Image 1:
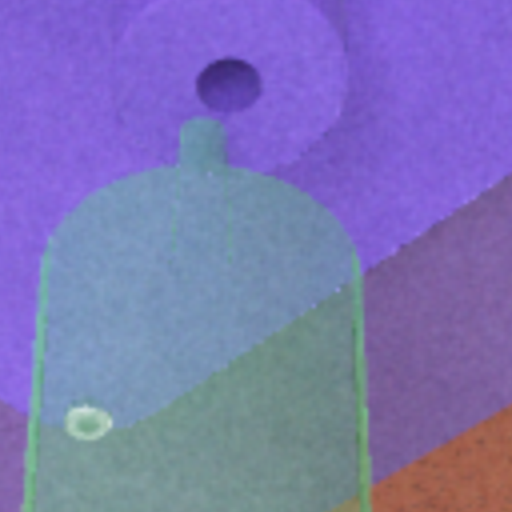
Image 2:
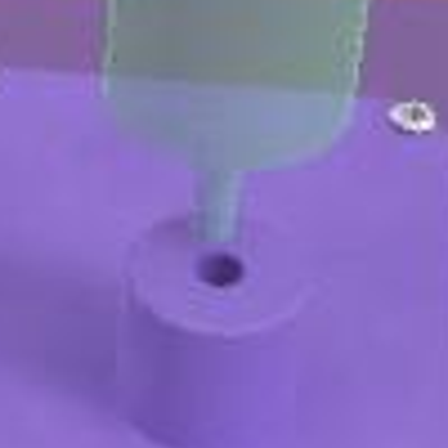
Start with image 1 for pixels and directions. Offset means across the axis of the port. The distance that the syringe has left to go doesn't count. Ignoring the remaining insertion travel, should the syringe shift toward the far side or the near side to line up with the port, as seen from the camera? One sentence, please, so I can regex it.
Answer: It should shift toward the near side.

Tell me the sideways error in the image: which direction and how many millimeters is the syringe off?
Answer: Left, 2.1 mm

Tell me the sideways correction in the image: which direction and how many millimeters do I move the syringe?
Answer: Right, 2.1 mm

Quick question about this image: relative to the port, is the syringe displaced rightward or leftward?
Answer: It's displaced leftward.
